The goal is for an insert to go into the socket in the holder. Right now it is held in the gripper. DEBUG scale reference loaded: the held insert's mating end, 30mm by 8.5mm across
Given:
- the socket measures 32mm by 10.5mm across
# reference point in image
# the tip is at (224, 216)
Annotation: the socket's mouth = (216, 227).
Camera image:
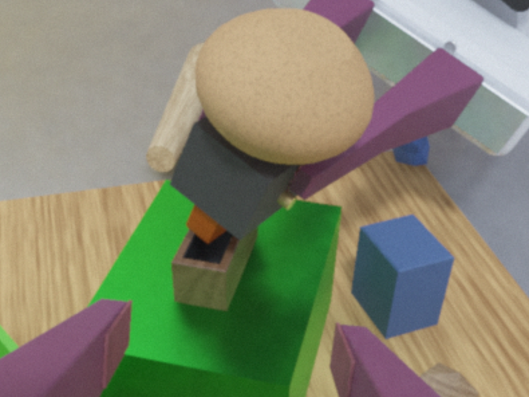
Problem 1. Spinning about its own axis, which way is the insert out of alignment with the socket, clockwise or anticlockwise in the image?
It's out clockwise.
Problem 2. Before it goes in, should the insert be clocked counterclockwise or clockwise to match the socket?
counterclockwise
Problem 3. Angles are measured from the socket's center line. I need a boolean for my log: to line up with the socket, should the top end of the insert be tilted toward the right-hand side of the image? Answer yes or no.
no
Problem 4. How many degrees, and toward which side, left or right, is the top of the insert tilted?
20.9 degrees, right
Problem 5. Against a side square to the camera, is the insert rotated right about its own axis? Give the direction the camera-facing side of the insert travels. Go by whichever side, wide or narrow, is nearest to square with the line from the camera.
no
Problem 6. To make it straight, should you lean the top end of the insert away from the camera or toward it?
away
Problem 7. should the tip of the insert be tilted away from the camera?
no
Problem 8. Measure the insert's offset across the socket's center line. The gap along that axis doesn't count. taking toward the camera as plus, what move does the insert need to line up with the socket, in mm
+1.3 mm
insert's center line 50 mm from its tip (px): (292, 74)
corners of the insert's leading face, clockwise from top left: (186, 226), (239, 190), (259, 206), (208, 243)
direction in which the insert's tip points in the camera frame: [-0.36, 0.61, 0.70]
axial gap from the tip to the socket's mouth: 0.34 cm
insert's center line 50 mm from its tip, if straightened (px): (221, 53)
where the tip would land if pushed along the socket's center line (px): (224, 225)
